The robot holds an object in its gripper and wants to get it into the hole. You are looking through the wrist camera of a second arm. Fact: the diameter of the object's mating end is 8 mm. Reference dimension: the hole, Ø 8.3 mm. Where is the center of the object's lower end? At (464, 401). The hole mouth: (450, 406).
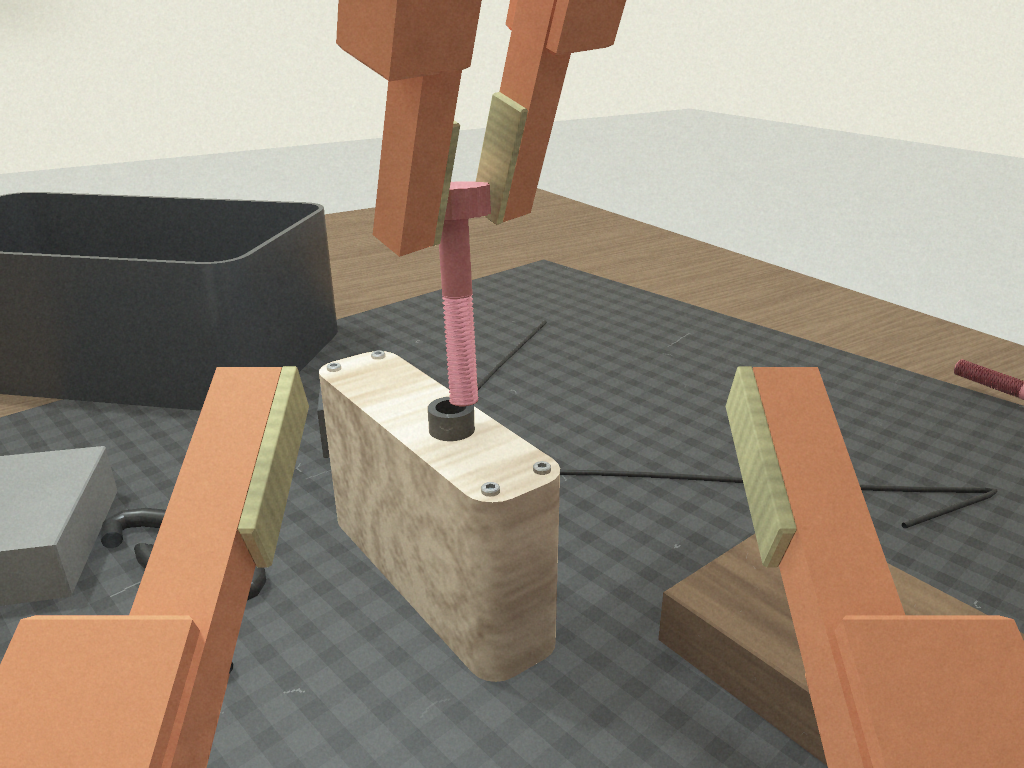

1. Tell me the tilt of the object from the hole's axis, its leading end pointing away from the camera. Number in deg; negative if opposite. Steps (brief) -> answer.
If it were straight, the object would be seen about 63° from end-on
It's seen about 69° from end-on
Its rear end leans 69 - 63 = 6° away from the camera, so its leading end points toward the camera
Answer: -6
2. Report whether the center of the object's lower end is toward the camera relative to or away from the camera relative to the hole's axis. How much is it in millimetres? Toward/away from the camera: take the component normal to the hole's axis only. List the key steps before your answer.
Leading end at (464, 401), hole at (450, 406)
Gap along the axis ≈ 0.6 mm
Pushed straight in, it lands at (464, 403)
Its miss has a component of 2.9 px away from the camera
Scale that way ≈ 1.72 px/mm
Offset = 2.9 / 1.72 = 1.7 mm
Answer: 1.7 mm away
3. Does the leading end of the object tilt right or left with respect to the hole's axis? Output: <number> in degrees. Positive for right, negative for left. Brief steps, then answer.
Leading end at (464, 401)
50 mm back along its center line: (452, 213)
If it were straight, that would be at (457, 217)
The difference has a component of 4.8 px left
At about 4.1 px/mm, that's 4.8 / 4.1 = 1.2 mm
Its rear end leans asin(1.2 / 50) = 1° that way, so its leading end points right
Answer: 1
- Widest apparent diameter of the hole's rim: 31 px
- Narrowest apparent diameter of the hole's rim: 14 px
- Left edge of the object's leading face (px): (449, 402)
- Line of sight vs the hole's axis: 62 deg
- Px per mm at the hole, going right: 3.7
